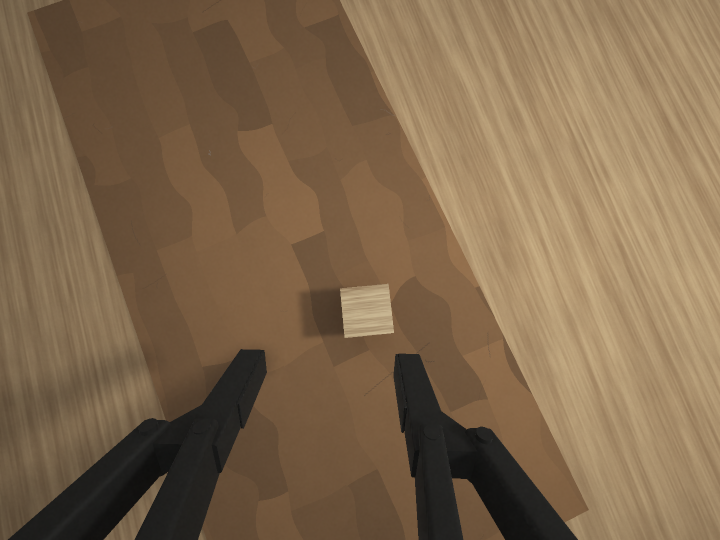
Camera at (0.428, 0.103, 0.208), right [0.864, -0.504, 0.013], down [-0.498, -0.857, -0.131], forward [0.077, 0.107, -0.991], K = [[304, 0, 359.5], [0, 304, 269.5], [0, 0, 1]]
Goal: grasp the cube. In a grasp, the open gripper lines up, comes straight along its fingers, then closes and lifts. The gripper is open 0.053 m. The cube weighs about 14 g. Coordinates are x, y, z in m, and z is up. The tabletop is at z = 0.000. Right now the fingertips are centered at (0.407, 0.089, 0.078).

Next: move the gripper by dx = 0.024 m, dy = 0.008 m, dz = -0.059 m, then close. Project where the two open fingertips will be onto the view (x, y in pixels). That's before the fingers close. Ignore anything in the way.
(323, 313) and (409, 315)

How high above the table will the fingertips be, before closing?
0.020 m

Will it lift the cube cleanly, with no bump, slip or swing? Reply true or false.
true

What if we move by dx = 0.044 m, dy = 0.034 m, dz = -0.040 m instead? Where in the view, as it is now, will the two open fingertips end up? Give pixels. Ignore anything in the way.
(328, 255) and (421, 258)

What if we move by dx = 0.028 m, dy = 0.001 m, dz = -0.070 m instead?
(335, 318) and (417, 321)

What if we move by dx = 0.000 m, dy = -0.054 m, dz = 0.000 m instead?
(330, 482) and (464, 485)

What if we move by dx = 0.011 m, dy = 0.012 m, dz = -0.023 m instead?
(287, 319) and (394, 322)
